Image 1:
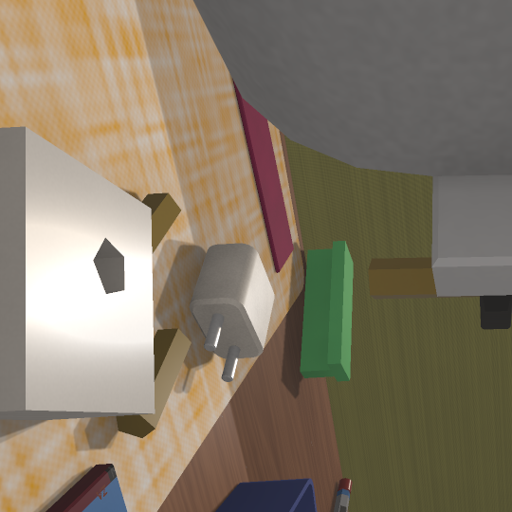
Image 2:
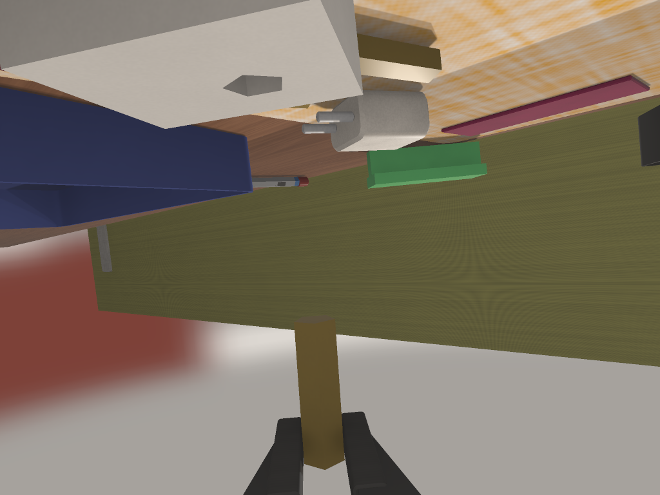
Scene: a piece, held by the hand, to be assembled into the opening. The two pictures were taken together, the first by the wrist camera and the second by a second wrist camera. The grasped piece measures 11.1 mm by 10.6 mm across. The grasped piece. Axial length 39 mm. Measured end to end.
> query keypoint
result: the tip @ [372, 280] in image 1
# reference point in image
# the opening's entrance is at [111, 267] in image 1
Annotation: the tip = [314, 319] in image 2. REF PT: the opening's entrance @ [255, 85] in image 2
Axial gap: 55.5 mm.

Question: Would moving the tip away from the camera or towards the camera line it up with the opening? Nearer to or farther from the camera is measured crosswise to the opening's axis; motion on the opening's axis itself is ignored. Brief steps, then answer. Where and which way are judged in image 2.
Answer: Image 2: tip at [314, 319], opening at [255, 85]
Image 1: tip at [372, 280], opening at [111, 267]
Let g be the gap along the axis, d the offset away from image 2's camera, and s the offset to the right in image 2
s ≈ 7.6 mm
In image 2 it looks 60.5 mm out along the axis: 0.95 g + 0.32 d - 0.01 s = 60.5
In image 1 it looks 7.1 mm across the axis (down is positive): 0.54 d - 0.84 s = 7.1
Solving: g = 55.4 mm, d = 25.0 mm
=> Towards
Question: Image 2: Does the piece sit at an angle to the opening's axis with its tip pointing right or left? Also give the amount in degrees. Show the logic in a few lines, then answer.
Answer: Tip at [314, 319]
30 mm back along its center line: [321, 426]
If it were straight, that would be at [326, 425]
The difference has a component of 4.5 px left
At about 3.61 px/mm, that's 4.5 / 3.61 = 1.2 mm
Its tail end leans asin(1.2 / 30) = 2° that way, so its tip points right
=> 2° right
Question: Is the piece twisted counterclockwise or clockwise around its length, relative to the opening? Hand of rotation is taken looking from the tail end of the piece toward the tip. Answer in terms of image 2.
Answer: Clockwise
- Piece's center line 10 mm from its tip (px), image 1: [408, 279]
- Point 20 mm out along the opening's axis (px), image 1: [198, 263]
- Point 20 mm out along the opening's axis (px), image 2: [266, 181]
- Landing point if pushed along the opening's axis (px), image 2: [291, 115]
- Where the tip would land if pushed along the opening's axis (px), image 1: [166, 291]
